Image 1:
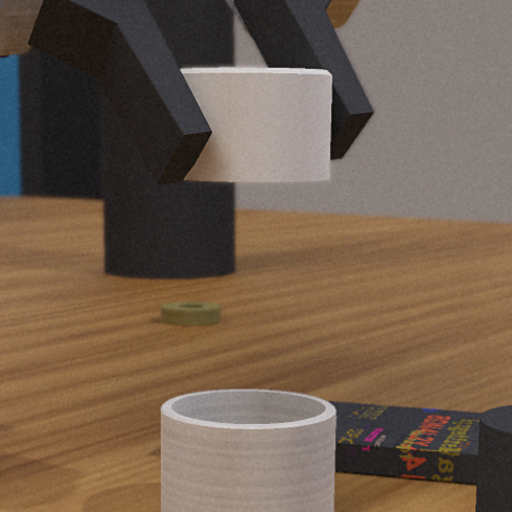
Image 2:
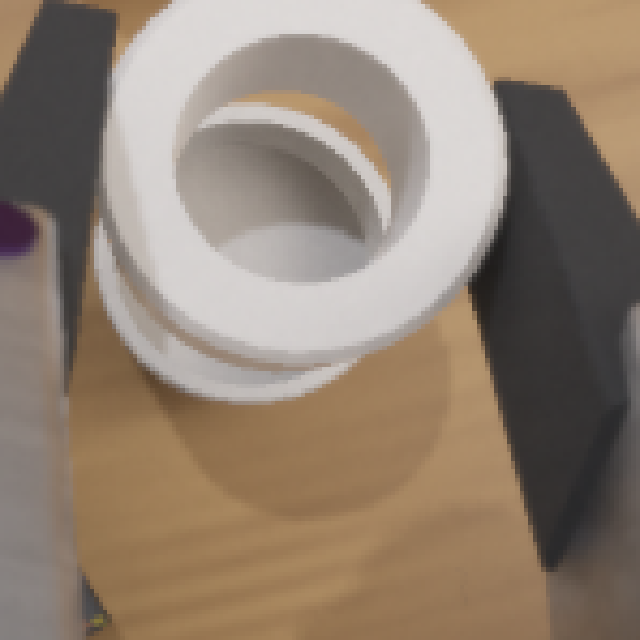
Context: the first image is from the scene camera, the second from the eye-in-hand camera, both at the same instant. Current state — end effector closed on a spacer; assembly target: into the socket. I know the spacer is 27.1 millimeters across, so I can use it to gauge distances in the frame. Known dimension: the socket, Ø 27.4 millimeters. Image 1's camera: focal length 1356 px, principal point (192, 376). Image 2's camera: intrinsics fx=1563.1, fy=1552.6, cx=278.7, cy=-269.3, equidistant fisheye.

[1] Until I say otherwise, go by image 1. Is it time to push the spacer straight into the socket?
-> Yes. It's lined up and straight, so slide it straight in.
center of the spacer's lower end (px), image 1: (250, 178)
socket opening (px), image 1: (248, 406)
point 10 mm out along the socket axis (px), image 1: (248, 351)
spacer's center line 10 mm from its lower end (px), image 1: (251, 119)
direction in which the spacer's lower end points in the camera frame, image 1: [-0.01, 0.98, 0.19]
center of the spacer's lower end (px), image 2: (282, 196)
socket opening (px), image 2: (250, 251)
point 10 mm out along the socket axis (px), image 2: (256, 240)
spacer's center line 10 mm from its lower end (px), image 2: (292, 176)
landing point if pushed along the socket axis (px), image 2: (251, 252)
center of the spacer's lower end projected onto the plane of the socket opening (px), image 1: (247, 406)
